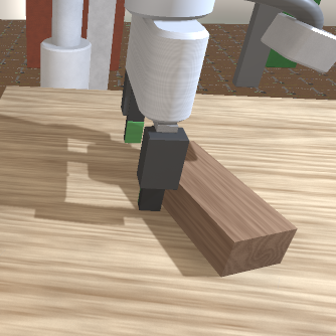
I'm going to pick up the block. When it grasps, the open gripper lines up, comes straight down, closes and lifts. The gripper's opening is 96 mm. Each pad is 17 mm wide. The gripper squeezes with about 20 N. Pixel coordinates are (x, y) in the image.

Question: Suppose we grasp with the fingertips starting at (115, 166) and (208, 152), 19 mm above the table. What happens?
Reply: It's held firmly, and lifts cleanly.
